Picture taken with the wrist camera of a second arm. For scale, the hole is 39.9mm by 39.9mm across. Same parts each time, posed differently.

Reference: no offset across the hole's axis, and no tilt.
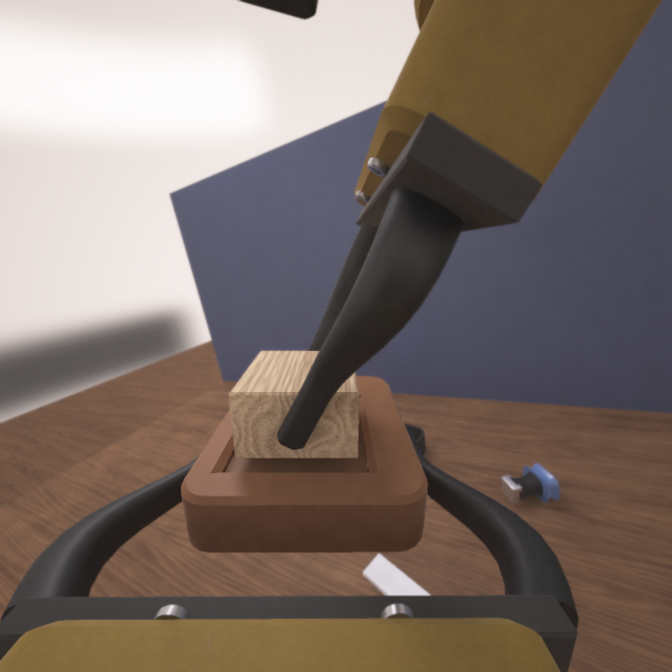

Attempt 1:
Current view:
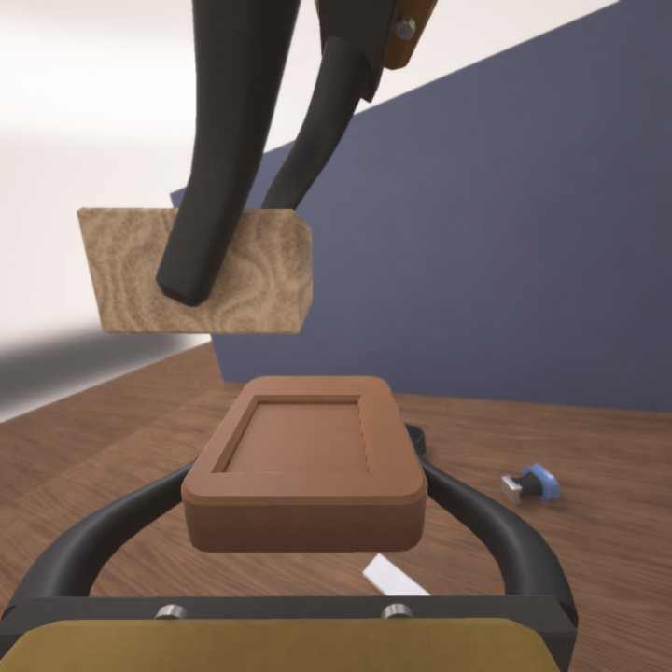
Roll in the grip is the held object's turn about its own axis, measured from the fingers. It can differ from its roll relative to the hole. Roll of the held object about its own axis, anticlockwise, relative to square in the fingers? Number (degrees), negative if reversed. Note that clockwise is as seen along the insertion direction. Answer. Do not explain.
0.0
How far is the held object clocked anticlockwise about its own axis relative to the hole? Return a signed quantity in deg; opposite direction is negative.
0.0
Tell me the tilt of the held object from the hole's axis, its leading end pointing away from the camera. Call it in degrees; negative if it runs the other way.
0.0
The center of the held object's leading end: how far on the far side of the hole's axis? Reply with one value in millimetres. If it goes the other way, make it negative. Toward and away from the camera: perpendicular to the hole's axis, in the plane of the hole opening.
-16.7
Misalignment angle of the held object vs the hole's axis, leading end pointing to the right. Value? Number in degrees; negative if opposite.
-0.2
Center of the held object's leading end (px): (233, 314)

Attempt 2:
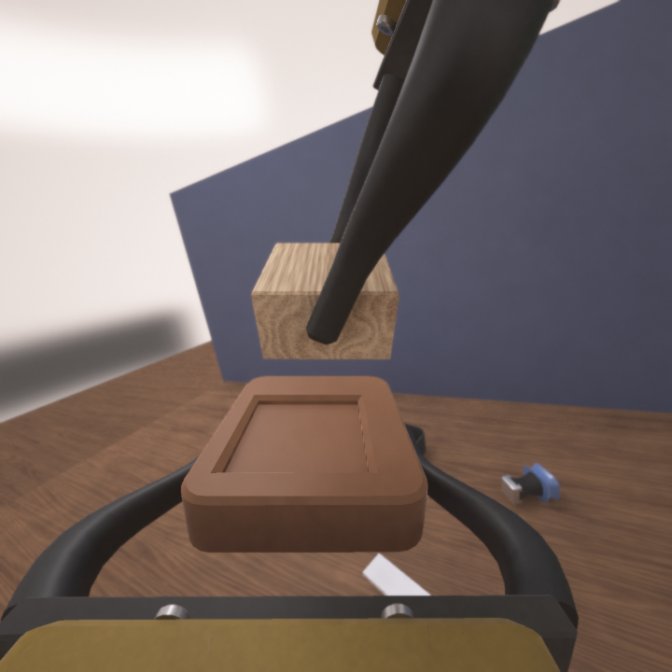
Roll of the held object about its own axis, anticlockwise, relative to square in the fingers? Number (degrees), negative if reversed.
-0.4
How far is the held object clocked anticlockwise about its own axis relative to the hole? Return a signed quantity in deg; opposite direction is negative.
-0.3
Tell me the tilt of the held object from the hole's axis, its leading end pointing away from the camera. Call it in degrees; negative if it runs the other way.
20.2
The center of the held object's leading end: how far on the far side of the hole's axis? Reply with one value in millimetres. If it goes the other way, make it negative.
3.2
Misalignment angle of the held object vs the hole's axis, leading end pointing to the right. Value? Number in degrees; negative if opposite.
1.6
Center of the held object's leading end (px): (328, 325)

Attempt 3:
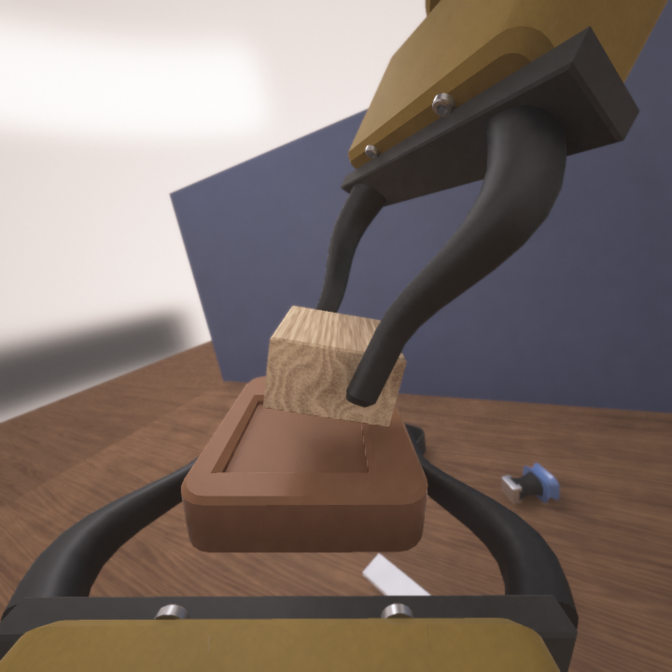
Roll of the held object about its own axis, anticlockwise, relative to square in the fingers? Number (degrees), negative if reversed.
-20.6
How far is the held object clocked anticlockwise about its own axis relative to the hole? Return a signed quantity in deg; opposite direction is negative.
-1.0
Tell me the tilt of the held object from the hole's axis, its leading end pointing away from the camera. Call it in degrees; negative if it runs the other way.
4.0
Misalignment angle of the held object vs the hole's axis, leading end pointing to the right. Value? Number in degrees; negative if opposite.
-9.1
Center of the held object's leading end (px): (328, 387)

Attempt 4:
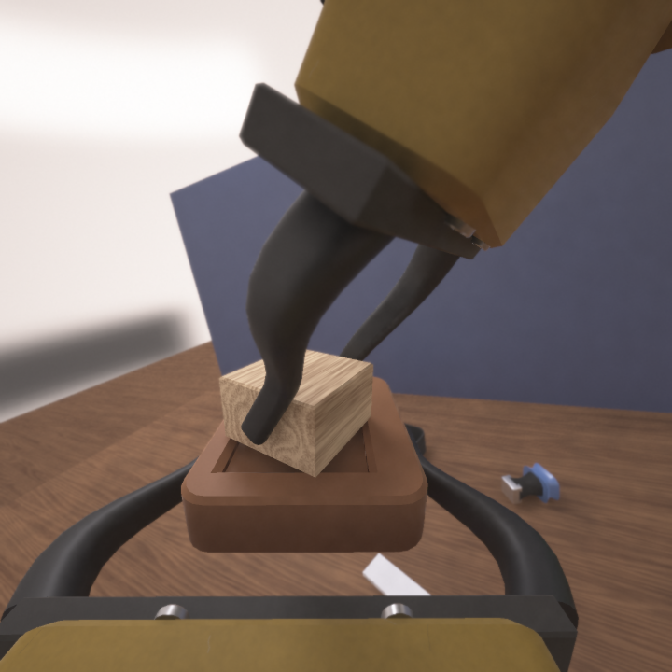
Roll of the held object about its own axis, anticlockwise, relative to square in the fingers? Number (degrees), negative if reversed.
-0.2
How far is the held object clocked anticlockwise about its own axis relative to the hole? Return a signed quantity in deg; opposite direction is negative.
-31.3
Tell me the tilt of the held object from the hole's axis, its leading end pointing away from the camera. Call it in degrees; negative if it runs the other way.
0.0
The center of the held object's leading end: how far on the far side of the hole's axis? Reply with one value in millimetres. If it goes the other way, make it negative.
-1.1
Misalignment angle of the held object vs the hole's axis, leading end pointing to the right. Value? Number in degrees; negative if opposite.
0.0
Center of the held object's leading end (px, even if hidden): (302, 426)

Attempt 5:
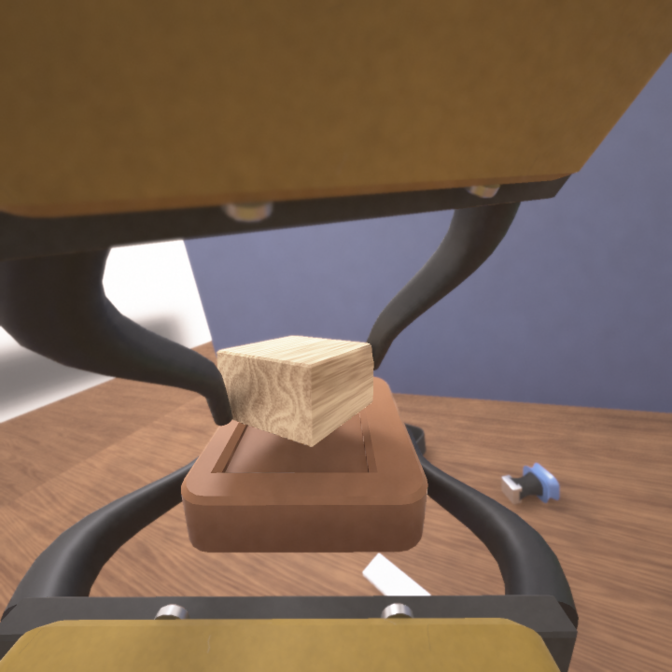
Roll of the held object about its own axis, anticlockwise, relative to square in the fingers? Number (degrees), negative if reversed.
31.8
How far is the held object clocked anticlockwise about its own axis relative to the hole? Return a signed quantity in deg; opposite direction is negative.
-32.4
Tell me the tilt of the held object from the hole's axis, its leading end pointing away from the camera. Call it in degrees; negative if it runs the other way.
-7.4
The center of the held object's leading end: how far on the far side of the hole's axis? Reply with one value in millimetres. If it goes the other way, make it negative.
-3.0
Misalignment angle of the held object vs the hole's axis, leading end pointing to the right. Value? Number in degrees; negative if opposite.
-0.6
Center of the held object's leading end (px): (301, 410)
